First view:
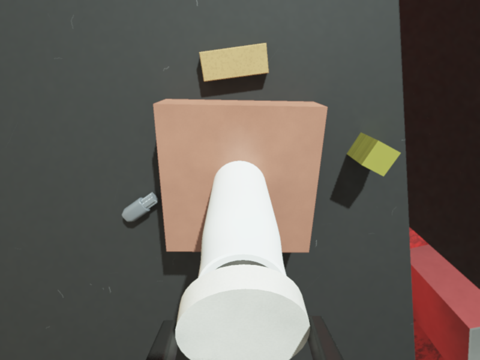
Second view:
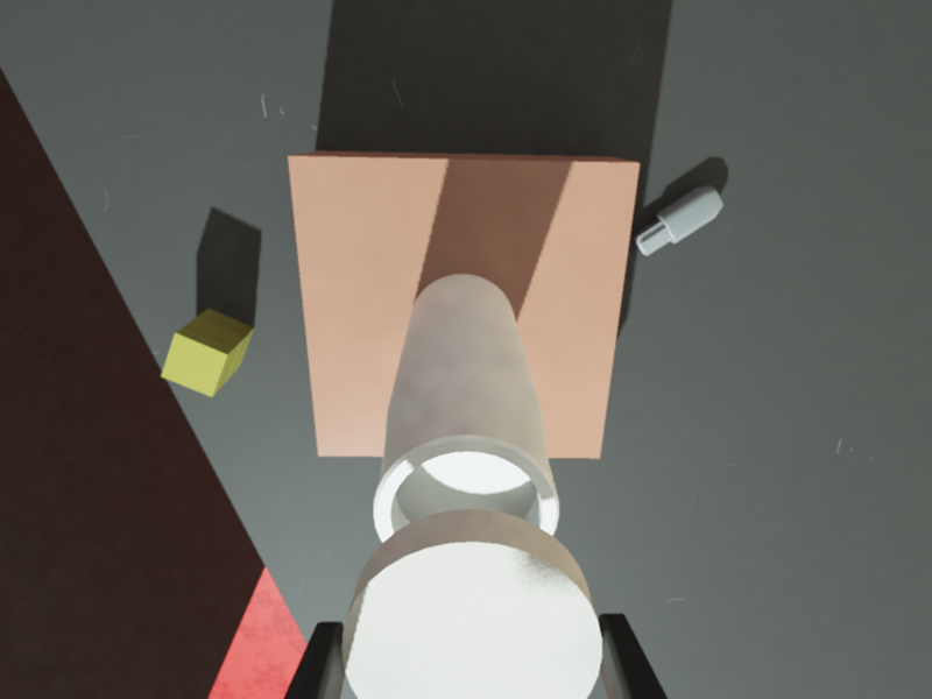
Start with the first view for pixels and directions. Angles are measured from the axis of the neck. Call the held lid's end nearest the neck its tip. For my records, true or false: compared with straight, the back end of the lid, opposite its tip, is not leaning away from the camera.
False
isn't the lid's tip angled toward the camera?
yes
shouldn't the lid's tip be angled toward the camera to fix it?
no
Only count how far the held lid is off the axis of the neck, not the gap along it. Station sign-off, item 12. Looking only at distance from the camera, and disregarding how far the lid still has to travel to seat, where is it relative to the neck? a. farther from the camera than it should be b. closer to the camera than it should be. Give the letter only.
b
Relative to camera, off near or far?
Near
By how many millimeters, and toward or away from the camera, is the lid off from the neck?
9.0 mm toward the camera.
